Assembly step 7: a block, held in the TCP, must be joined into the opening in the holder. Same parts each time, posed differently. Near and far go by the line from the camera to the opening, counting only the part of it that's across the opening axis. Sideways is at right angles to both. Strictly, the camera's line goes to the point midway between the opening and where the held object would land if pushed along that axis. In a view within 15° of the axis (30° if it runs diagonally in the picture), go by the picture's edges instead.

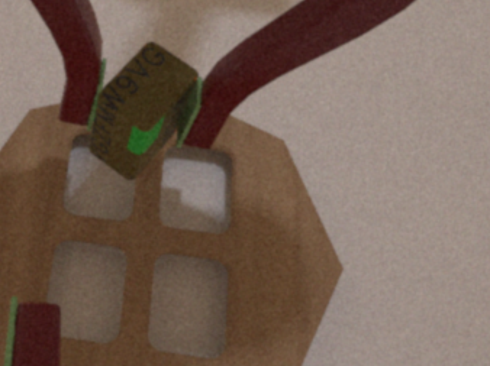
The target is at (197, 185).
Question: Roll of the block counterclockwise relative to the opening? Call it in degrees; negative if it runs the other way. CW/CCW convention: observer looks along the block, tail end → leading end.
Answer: -31
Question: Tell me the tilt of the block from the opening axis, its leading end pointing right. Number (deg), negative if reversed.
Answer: -3
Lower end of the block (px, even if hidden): (133, 138)
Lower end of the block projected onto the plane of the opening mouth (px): (129, 159)
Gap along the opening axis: 12.1 mm

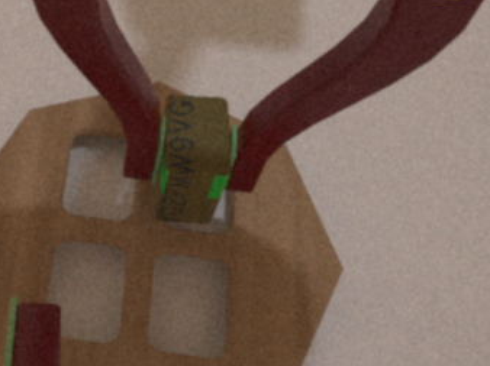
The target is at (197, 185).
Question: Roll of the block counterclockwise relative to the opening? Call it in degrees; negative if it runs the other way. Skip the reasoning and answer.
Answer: 4
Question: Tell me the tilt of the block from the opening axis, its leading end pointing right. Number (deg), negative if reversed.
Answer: 1
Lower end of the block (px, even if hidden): (182, 186)
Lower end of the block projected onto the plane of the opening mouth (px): (179, 194)
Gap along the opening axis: 5.1 mm

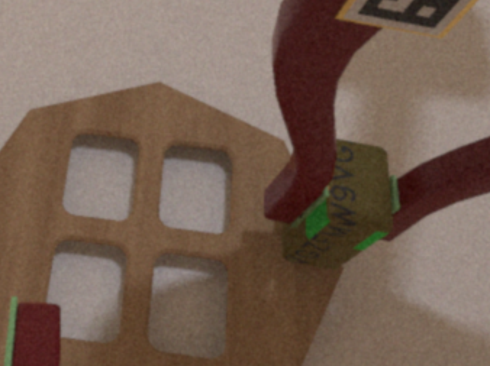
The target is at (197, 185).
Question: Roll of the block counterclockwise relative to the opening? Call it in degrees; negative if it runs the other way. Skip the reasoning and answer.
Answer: 0
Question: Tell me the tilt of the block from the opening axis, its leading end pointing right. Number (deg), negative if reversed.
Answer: -6
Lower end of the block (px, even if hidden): (309, 226)
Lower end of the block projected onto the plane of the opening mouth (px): (304, 233)
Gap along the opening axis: 4.9 mm

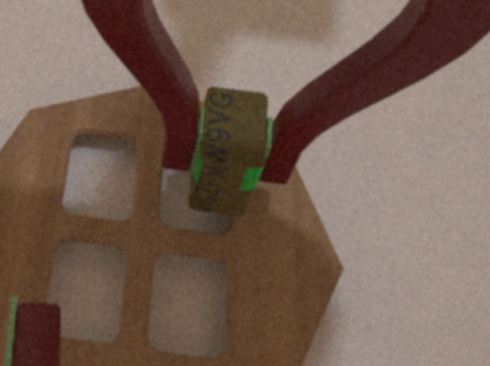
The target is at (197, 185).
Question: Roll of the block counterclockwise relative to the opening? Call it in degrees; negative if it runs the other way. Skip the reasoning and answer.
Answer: -2
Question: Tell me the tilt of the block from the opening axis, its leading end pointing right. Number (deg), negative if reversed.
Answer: 3
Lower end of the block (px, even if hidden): (218, 178)
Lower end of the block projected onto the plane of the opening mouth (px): (217, 182)
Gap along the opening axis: 2.4 mm

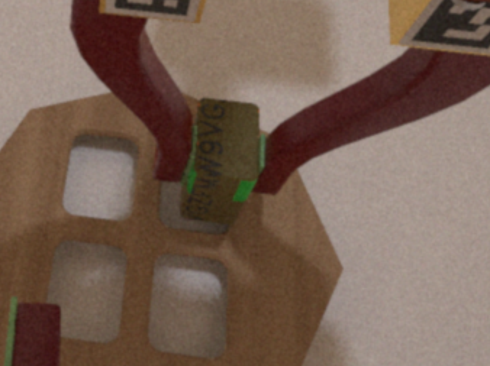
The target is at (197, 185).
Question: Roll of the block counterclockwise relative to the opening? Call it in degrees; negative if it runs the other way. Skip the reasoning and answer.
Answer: 0
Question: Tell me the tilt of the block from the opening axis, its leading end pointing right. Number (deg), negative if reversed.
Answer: 1
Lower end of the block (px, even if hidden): (209, 185)
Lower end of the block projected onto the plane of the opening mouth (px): (208, 187)
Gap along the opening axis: 0.8 mm

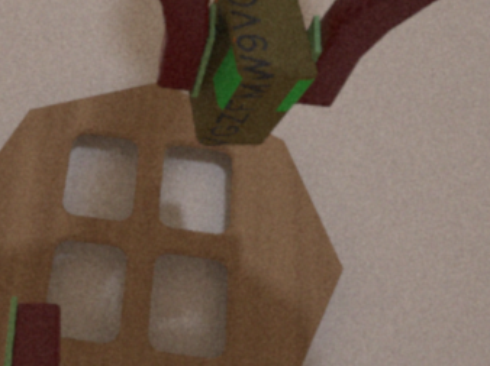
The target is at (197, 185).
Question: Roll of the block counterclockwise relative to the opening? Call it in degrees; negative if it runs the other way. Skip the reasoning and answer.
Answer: 12
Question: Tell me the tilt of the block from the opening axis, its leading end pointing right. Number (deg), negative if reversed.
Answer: -7
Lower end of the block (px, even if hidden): (222, 101)
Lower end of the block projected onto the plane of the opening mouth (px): (190, 191)
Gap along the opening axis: 46.1 mm

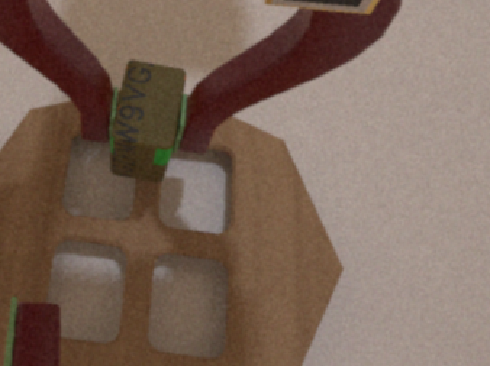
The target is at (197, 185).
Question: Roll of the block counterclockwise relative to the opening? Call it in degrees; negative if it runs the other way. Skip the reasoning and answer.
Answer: -5
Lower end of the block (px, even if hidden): (142, 142)
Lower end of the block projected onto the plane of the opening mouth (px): (141, 149)
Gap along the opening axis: 4.1 mm

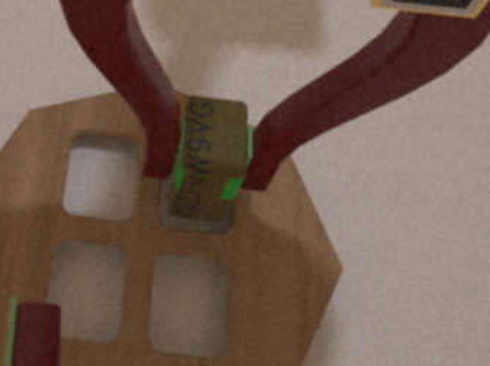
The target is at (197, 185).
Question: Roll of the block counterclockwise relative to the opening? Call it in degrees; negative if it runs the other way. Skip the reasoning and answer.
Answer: 0
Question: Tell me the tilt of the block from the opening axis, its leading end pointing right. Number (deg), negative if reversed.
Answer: 0
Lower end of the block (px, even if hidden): (197, 183)
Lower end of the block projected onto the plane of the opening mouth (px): (197, 185)
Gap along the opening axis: 1.1 mm
